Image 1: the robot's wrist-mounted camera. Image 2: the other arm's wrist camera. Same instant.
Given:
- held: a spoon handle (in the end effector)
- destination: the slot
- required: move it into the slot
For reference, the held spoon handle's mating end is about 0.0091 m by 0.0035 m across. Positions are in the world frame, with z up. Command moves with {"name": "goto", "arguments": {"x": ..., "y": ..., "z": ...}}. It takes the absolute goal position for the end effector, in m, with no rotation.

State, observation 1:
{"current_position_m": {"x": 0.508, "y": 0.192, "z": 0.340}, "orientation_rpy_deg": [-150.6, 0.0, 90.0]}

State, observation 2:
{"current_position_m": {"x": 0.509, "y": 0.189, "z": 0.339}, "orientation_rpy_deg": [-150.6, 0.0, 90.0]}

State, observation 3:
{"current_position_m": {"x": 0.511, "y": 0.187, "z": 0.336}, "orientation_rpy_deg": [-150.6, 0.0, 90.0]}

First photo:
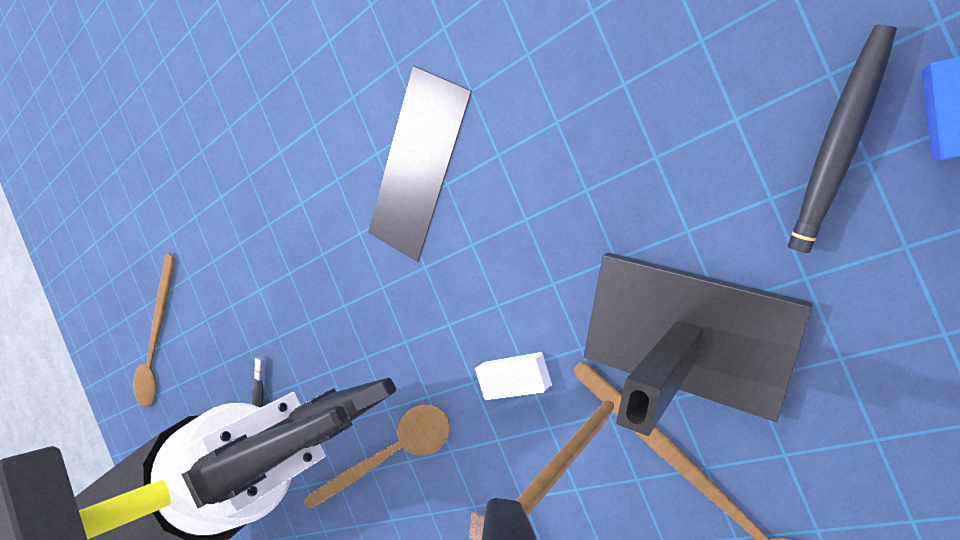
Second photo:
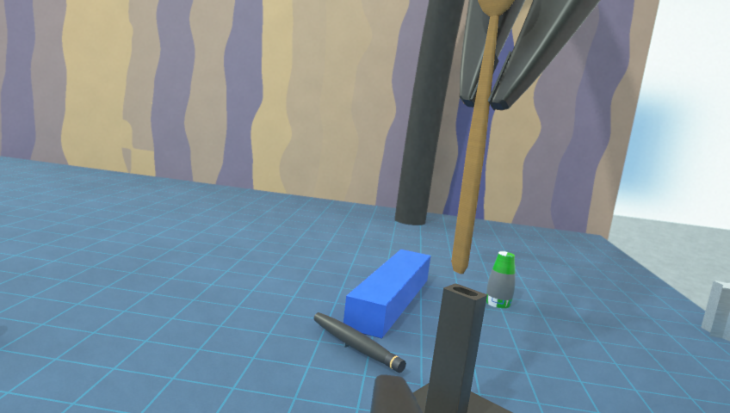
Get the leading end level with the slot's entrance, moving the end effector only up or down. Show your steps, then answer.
Now at {"x": 0.511, "y": 0.187, "z": 0.336}
Move by {"x": 0.000, "y": 0.000, "z": -0.010}
x: 0.511 + 0.000 = 0.511
y: 0.187 + 0.000 = 0.187
z: 0.336 - 0.010 = 0.326
Answer: {"name": "goto", "arguments": {"x": 0.511, "y": 0.187, "z": 0.326}}
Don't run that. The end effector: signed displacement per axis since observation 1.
{"x": 0.003, "y": -0.005, "z": -0.004}
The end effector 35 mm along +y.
{"name": "goto", "arguments": {"x": 0.511, "y": 0.222, "z": 0.336}}
